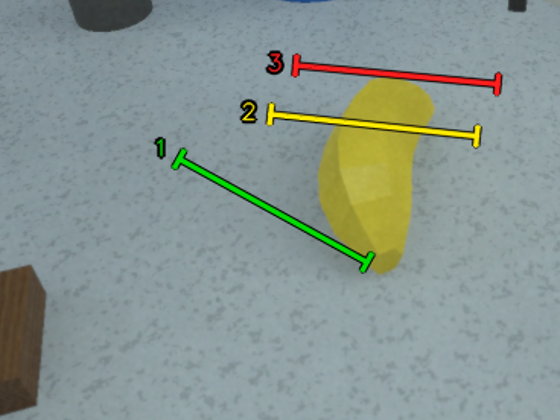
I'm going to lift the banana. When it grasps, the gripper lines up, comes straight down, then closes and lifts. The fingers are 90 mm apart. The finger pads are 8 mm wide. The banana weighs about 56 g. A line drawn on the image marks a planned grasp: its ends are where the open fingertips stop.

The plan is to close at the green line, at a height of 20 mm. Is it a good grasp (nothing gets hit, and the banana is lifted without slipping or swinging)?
No.
